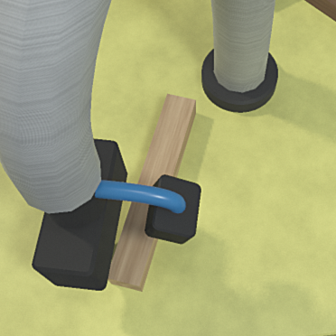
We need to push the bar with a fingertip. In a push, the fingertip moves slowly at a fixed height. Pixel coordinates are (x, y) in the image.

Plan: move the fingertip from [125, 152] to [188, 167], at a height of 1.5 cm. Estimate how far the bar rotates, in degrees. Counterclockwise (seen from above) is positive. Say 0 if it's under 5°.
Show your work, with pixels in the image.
In the image, it goes mostly right.
The center of mass is at [155, 187].
The push's line passes above the center of mass.
Pushing right, above the center of mass, turns it clockwise.
Answer: -27
